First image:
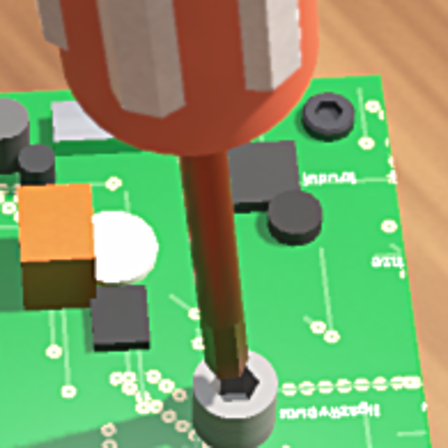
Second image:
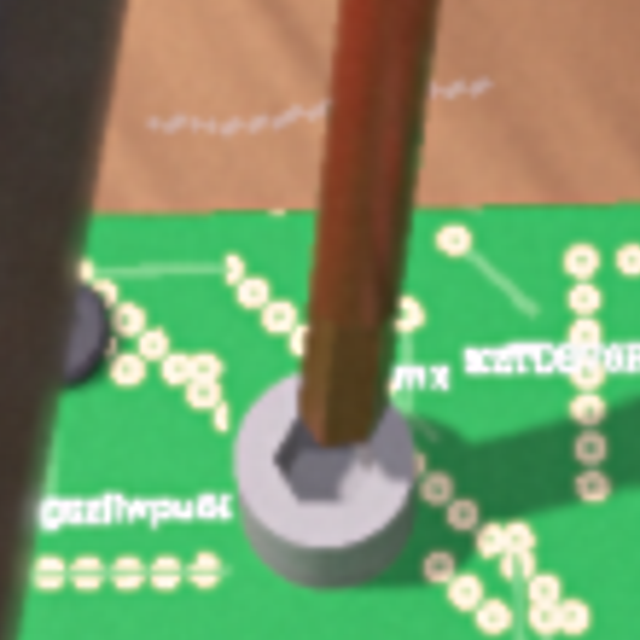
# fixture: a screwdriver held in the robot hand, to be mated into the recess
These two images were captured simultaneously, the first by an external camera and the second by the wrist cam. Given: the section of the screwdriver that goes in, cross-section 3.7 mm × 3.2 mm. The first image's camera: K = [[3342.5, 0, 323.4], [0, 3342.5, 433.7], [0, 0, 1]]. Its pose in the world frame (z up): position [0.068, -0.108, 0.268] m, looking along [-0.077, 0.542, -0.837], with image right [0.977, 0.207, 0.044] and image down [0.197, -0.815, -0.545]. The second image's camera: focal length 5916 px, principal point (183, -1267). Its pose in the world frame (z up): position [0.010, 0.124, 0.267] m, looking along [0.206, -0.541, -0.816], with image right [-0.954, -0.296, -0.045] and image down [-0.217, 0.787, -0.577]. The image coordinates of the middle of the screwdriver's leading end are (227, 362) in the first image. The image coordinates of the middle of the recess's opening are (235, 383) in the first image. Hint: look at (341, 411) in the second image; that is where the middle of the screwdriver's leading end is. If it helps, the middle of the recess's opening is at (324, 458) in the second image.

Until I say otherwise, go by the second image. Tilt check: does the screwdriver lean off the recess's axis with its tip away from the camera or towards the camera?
Towards

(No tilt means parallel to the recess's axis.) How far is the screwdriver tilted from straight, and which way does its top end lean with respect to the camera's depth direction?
8 degrees, top end away from the camera

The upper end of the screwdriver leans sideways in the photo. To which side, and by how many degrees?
Right, 5°

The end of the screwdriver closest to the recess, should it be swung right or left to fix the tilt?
It should be swung right.
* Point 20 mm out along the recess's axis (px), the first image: (240, 243)
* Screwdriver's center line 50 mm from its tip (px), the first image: (191, 57)
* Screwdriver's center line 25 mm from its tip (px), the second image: (380, 81)
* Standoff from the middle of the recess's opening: 4 mm
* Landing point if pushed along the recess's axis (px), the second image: (344, 445)
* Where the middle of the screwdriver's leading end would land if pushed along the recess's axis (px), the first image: (226, 388)
